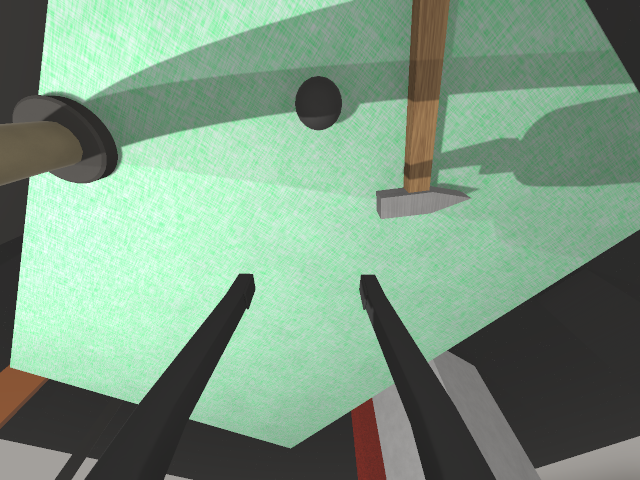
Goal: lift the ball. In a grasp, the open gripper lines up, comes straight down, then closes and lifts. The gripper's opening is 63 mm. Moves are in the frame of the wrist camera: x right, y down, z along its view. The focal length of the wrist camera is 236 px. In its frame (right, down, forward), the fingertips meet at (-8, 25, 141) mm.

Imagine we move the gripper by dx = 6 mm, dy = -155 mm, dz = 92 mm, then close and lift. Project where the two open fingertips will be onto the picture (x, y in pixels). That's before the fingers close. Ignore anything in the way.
(286, 108) and (350, 109)

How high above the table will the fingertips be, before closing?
27 mm

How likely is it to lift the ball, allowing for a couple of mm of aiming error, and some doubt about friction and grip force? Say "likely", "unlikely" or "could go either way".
likely
